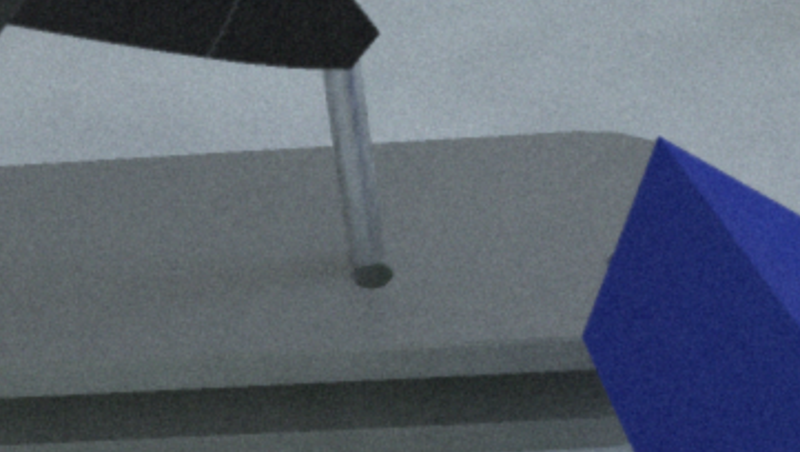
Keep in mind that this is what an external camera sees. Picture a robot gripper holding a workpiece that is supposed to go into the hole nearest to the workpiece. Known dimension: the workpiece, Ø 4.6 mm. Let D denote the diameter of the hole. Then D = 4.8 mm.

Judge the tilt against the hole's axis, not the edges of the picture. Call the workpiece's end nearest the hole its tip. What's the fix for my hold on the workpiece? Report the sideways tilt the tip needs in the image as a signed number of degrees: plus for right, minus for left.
-3°
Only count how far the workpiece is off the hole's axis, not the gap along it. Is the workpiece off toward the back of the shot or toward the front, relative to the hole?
Toward the back
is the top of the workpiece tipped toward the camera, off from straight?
no
